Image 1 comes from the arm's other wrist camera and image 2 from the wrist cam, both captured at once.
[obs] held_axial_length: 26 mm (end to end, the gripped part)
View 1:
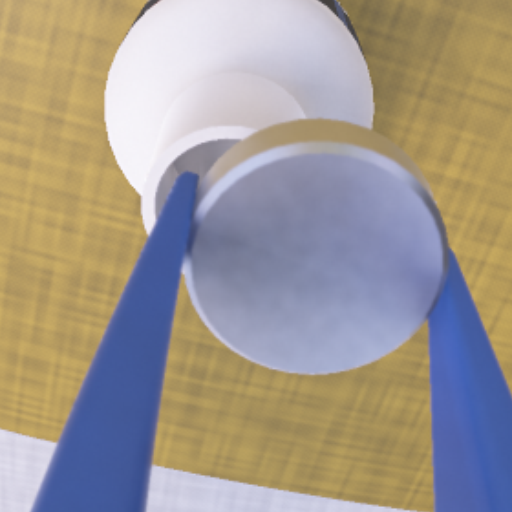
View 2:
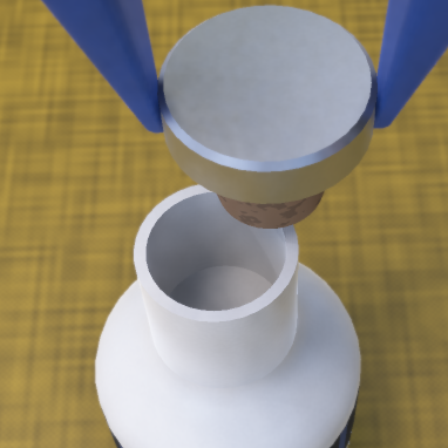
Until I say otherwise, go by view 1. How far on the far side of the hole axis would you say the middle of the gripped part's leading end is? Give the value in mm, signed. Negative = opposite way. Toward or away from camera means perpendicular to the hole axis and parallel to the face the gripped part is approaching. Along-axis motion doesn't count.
-7
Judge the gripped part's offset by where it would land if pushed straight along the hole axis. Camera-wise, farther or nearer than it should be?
Nearer
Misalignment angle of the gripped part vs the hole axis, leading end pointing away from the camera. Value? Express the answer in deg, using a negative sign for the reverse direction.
1
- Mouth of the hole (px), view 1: [229, 209]
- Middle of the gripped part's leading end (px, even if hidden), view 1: [308, 182]
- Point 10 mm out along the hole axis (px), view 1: [227, 241]
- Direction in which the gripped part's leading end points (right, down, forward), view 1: [-0.18, -0.44, 0.88]
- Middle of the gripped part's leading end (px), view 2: [270, 184]
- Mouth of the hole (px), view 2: [216, 249]
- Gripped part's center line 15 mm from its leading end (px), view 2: [268, 126]
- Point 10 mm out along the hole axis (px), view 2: [212, 215]
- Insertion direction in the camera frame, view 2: [0.00, 0.51, 0.86]
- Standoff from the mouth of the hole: 4 mm
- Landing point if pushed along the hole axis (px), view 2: [270, 199]
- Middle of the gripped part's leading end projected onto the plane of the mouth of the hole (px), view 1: [307, 170]
